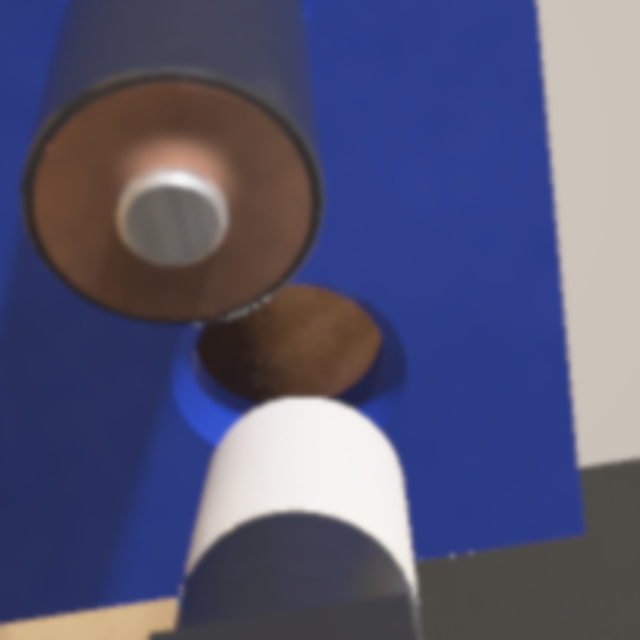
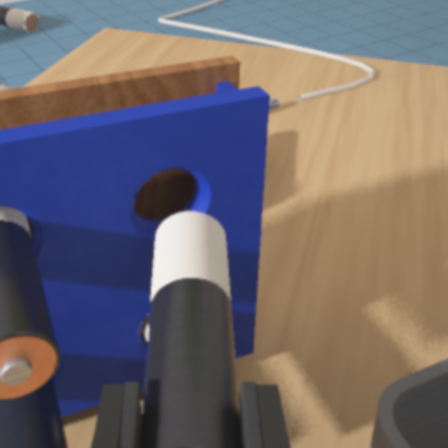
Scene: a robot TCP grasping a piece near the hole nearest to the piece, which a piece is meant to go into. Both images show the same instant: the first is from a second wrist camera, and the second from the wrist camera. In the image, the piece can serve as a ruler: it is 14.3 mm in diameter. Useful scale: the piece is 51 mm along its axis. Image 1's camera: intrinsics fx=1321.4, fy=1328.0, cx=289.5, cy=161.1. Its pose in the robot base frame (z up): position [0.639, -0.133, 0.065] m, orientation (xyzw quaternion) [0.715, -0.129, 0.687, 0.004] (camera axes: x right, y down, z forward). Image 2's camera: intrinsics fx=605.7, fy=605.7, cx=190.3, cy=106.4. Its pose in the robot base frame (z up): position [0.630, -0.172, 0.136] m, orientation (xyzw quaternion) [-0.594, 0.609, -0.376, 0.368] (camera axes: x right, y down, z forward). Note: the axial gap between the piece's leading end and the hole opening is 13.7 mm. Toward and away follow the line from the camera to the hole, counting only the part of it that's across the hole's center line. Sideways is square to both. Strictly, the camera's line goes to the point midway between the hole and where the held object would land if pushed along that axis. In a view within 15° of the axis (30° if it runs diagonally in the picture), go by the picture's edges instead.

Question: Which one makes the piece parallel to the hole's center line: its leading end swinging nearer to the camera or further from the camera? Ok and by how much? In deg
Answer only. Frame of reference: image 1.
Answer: 21° nearer

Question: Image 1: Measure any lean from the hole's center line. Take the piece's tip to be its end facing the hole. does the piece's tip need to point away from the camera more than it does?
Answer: no

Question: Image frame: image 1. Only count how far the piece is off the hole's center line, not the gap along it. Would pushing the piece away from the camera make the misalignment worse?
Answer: No

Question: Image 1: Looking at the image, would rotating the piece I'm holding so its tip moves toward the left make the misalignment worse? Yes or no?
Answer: No

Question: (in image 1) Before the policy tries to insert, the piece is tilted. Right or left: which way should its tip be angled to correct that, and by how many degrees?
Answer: Left, 3 degrees

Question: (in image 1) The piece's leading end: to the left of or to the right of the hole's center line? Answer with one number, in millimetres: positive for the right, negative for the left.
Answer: 0.6
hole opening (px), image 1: [289, 376]
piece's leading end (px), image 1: [304, 490]
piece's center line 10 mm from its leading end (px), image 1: [301, 552]
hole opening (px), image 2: [171, 204]
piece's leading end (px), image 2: [190, 238]
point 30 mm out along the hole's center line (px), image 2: [226, 293]
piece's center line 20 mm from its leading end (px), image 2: [190, 312]
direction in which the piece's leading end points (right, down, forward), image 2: [0.00, -0.45, 0.89]
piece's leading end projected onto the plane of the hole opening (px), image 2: [168, 202]
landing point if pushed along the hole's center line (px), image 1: [296, 368]

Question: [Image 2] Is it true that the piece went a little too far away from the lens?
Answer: No

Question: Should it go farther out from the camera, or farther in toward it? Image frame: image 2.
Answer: Farther out from the camera, 0.9 mm.
